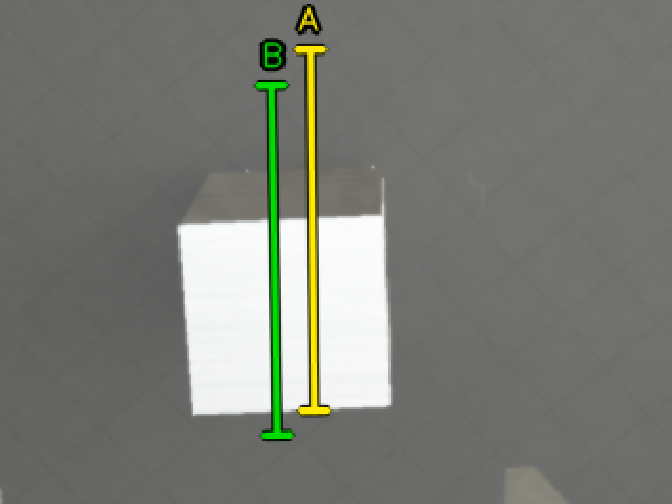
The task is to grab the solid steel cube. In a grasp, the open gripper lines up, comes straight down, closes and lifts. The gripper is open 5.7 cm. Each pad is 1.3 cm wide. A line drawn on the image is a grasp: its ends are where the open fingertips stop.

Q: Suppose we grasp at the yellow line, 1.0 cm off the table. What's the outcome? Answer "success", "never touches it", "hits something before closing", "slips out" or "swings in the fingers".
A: success
